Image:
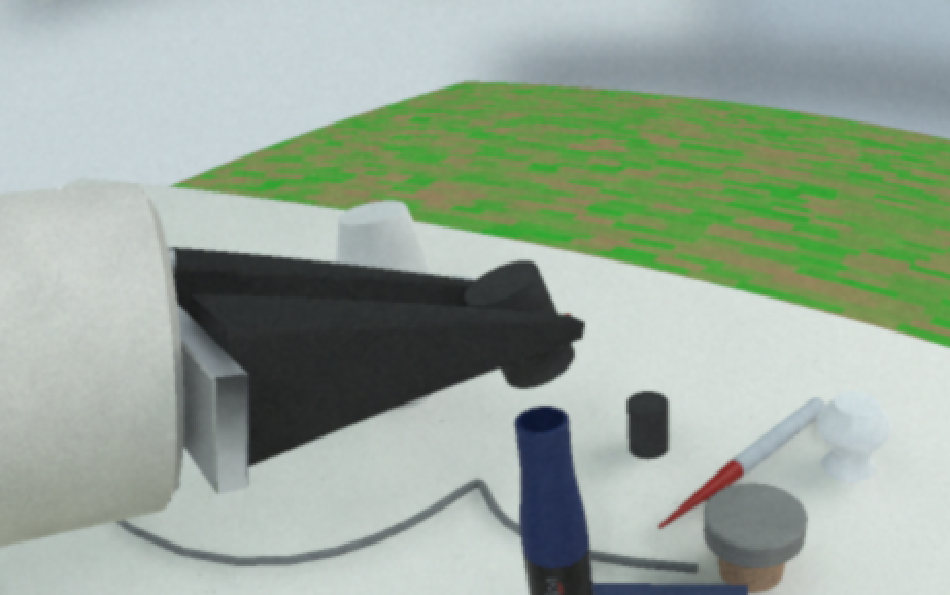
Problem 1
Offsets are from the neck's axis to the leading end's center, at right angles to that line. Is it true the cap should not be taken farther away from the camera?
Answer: Yes
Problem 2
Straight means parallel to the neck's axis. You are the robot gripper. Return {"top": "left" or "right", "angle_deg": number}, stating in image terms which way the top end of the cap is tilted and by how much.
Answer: {"top": "left", "angle_deg": 16.8}
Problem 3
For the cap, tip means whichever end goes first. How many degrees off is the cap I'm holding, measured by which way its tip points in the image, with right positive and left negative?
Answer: 16.8°
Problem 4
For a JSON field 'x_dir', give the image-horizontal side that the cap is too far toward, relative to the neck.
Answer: right
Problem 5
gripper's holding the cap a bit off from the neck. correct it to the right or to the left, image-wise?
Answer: to the left
